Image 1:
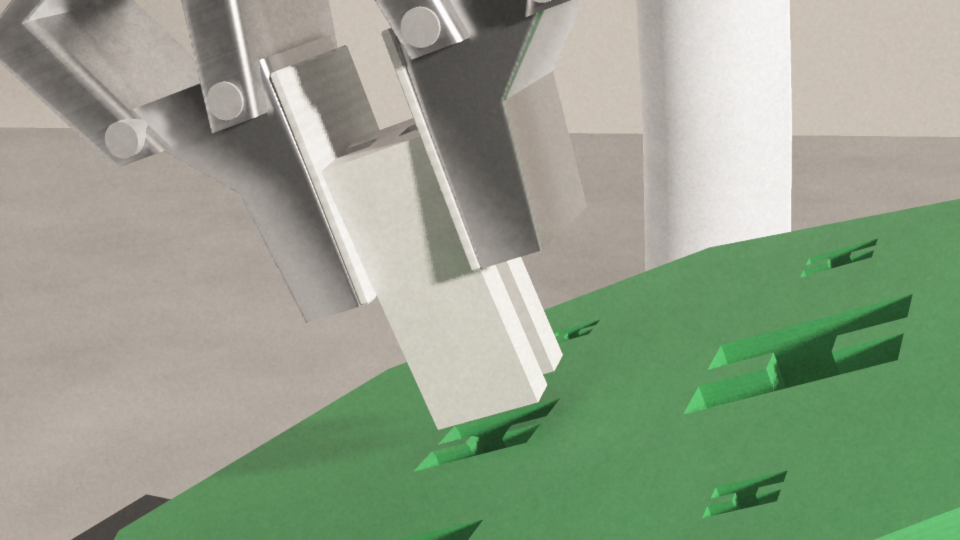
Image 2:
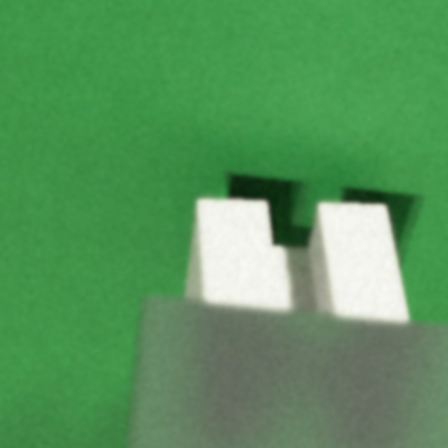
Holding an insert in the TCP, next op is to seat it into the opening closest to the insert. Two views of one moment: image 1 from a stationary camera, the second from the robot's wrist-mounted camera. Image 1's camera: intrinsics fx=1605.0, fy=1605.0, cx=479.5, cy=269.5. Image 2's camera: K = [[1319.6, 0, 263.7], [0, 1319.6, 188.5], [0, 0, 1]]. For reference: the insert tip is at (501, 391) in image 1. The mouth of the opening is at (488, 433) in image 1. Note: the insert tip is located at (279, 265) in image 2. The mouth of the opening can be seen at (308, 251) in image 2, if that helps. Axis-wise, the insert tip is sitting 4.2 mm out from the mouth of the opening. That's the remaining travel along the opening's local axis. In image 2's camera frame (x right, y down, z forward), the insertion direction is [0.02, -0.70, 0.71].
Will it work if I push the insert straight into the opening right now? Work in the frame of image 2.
Not yet. Swing the insert's rear end 6° left, pivoting on its tip. Move the insert 2.3 mm right and 2.9 mm away from the camera. Then push it straight in.
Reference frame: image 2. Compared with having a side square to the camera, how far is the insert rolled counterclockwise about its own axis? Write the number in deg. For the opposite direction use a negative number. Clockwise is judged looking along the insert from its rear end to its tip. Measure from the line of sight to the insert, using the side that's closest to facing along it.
-13
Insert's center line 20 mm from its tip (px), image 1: (439, 251)
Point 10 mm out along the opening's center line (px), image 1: (460, 361)
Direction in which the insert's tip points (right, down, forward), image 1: [0.39, 0.89, 0.25]
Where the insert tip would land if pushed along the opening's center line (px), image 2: (279, 226)
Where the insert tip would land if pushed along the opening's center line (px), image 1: (512, 421)
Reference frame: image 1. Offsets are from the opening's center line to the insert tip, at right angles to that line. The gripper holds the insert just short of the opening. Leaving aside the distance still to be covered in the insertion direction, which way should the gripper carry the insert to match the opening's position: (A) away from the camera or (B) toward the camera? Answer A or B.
B
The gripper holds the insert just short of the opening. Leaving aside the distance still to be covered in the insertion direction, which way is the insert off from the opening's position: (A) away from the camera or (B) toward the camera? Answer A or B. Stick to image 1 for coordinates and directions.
A
